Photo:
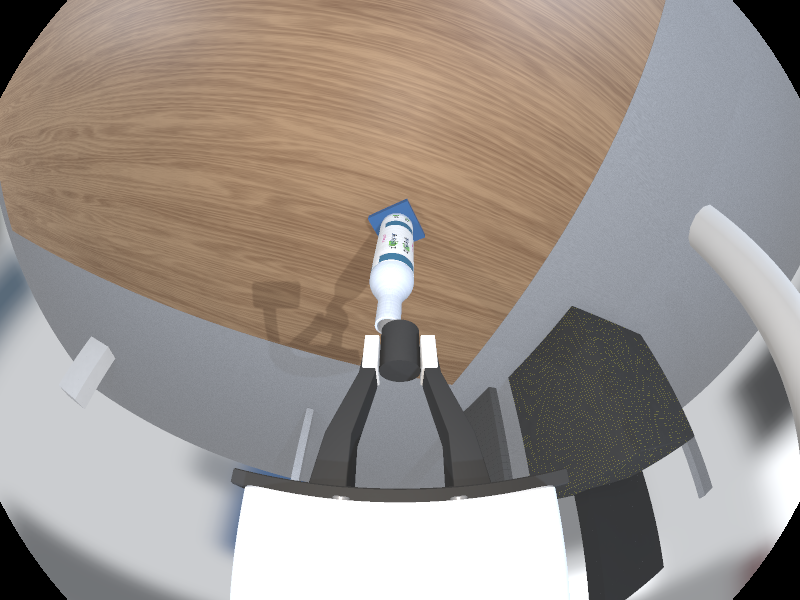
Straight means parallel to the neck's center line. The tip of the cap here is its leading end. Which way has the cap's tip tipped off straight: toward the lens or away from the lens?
Toward the lens, by 4°.
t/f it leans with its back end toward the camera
false
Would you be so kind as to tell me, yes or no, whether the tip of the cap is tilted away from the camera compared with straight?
No
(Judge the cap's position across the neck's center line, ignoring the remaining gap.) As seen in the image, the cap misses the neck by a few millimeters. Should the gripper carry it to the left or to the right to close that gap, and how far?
To the left, 6.4 mm
